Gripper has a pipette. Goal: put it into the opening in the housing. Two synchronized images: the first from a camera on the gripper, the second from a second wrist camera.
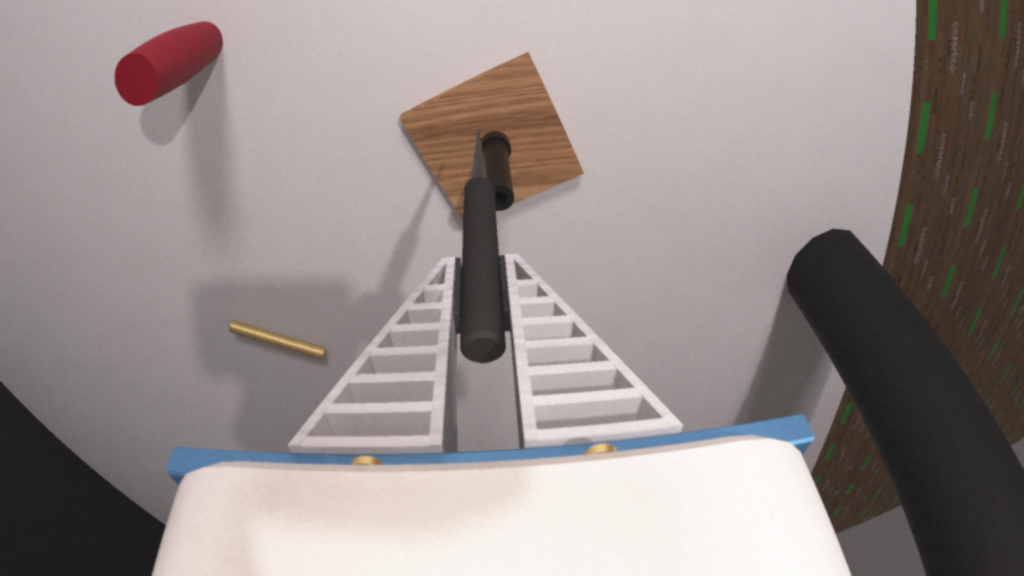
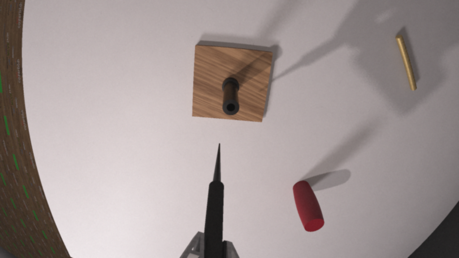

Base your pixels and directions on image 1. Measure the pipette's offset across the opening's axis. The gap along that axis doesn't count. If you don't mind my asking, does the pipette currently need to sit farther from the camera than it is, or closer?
farther

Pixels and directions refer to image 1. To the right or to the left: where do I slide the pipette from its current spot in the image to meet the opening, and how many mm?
To the right, 8 mm

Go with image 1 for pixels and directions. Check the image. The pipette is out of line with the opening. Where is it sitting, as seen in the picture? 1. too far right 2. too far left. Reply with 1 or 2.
2

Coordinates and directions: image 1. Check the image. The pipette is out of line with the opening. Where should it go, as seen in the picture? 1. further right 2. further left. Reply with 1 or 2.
1
